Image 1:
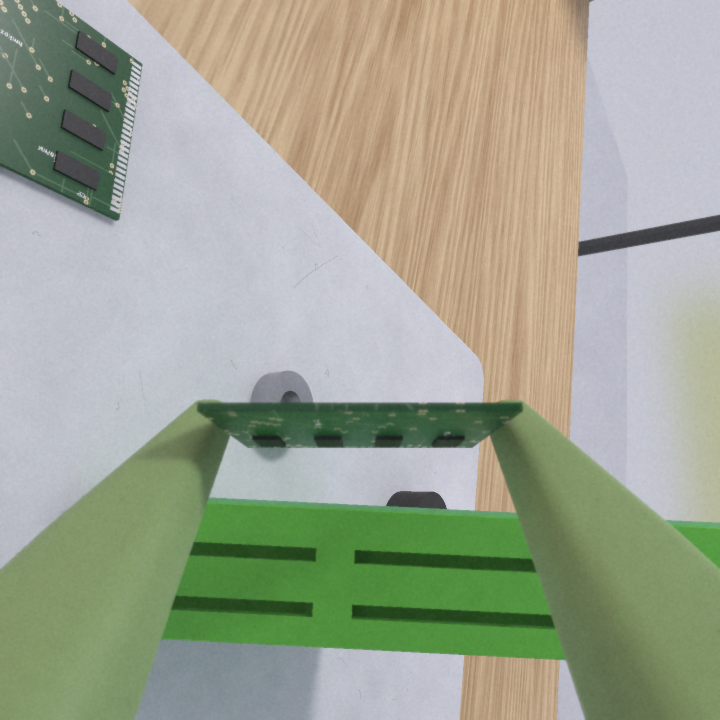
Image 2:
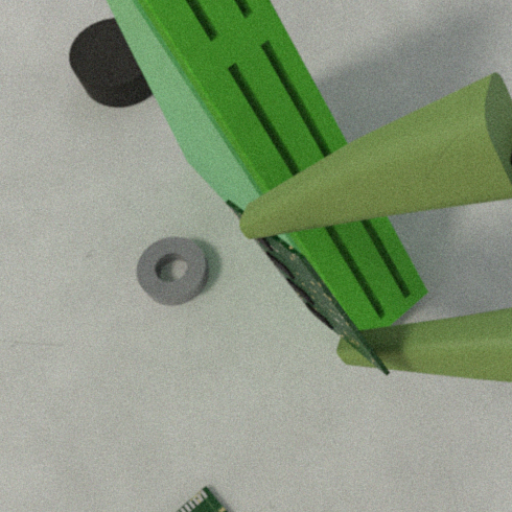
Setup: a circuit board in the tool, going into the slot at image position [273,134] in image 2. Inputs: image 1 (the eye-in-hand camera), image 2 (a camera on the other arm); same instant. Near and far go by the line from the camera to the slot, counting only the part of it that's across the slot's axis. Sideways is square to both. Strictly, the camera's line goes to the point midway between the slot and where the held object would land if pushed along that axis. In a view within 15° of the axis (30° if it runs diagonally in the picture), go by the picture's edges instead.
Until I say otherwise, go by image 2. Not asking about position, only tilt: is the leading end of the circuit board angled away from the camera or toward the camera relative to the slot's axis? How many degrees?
0°

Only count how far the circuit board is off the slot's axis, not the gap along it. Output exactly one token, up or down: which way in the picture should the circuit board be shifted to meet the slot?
up

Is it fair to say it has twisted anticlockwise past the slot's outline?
Yes

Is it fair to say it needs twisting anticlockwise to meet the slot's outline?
No
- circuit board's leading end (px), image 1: (360, 445)
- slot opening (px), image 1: (464, 562)
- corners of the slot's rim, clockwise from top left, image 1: (354, 549), (574, 560), (574, 574), (354, 563)
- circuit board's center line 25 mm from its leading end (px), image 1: (360, 431)
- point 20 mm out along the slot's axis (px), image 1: (476, 566)
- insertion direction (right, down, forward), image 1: [0.00, 0.25, 0.97]
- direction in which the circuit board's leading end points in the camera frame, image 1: [0.00, 0.25, 0.97]
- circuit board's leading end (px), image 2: (270, 257)
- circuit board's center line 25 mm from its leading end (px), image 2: (303, 283)
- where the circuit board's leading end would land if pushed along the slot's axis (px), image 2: (251, 242)
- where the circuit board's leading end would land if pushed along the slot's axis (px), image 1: (360, 452)
